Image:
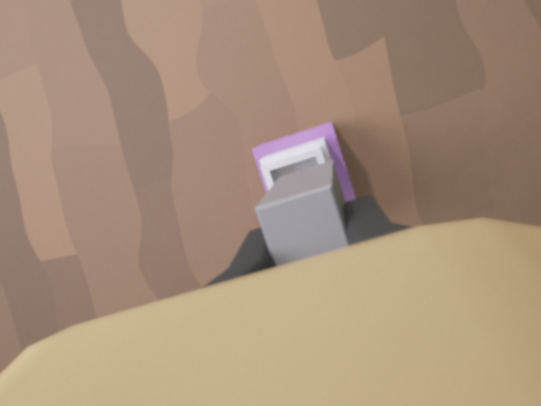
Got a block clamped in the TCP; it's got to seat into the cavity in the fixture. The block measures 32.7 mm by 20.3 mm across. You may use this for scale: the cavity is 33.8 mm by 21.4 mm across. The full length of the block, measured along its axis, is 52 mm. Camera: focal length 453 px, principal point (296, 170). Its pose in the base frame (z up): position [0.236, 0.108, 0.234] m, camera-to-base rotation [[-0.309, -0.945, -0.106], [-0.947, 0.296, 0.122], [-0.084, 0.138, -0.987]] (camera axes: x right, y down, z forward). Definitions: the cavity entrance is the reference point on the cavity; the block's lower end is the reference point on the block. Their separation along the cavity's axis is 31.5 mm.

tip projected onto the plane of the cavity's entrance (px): (322, 194)
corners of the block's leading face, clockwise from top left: (281, 177), (331, 162), (357, 243), (308, 257)
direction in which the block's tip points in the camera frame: [0.08, -0.14, 0.99]
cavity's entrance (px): (304, 200)
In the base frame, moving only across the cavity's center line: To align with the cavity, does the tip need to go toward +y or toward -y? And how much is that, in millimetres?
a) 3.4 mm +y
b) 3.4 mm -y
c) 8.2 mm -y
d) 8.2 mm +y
d
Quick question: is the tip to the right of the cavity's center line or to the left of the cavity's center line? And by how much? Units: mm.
right, 7.8 mm
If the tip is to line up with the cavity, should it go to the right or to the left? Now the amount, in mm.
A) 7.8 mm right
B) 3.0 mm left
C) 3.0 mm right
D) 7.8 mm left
D
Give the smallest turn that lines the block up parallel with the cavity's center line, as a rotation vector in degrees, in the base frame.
[0, 0, 0]
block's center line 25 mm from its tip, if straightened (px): (317, 228)
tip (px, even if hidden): (319, 210)
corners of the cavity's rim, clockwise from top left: (268, 170), (315, 155), (339, 229), (293, 242)
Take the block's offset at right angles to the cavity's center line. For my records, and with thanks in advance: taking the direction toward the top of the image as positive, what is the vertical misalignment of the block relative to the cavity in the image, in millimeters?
+2.7 mm
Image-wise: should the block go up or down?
Down
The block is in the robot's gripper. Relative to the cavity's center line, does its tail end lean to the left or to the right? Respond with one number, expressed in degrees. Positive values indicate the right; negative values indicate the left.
0
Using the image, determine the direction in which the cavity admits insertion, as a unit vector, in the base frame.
[0.00, 0.00, -1.00]
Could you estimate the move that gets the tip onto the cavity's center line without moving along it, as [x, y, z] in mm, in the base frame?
[-0.2, 8.2, 0.0]
